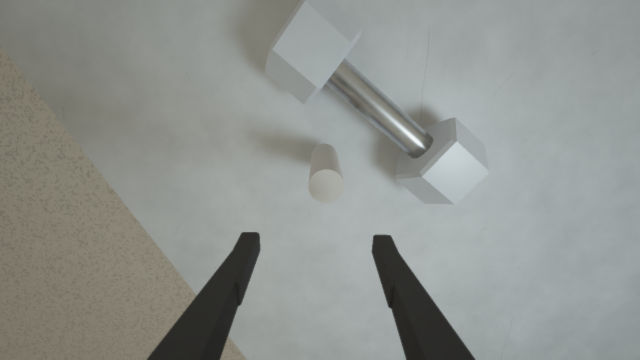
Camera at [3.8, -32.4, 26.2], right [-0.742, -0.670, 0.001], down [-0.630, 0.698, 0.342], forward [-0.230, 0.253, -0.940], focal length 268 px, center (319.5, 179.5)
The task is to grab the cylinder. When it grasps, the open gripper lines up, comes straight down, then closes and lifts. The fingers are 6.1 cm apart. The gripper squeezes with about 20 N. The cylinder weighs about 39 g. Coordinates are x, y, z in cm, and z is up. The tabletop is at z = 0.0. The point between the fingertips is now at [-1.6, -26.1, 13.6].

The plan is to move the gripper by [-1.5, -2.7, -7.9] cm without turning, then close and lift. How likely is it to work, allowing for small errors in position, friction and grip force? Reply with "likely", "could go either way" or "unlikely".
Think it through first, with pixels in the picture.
Open fingertips: [315, 176] and [390, 177]
Their height above the table: 5.7 cm
Way in: a finger hits the cylinder at [311, 195].
Answer: unlikely

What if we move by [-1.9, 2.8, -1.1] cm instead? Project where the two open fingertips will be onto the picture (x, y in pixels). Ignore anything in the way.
[261, 277] and [358, 279]

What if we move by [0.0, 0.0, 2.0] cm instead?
[251, 265] and [380, 268]

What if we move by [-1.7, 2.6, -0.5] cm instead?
[258, 280] and [359, 282]

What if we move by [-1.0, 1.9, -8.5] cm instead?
[276, 207] and [346, 209]

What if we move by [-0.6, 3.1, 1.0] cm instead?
[231, 294] and [343, 296]

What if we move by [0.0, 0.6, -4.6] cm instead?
[268, 211] and [353, 212]

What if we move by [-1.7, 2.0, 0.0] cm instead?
[262, 280] and [367, 282]

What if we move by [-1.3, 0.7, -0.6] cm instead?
[272, 256] and [377, 258]
